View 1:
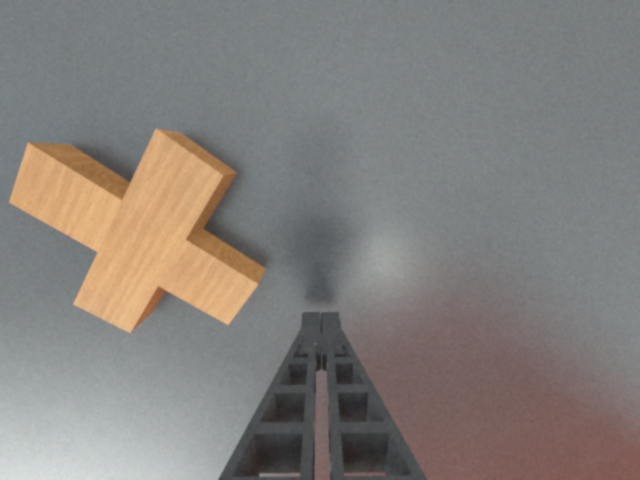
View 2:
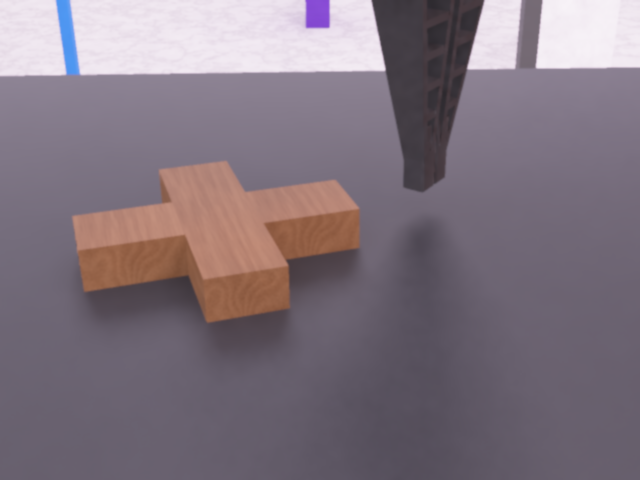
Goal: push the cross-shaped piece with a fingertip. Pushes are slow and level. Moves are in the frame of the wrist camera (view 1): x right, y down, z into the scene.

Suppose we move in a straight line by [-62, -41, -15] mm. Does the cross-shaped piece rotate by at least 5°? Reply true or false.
true
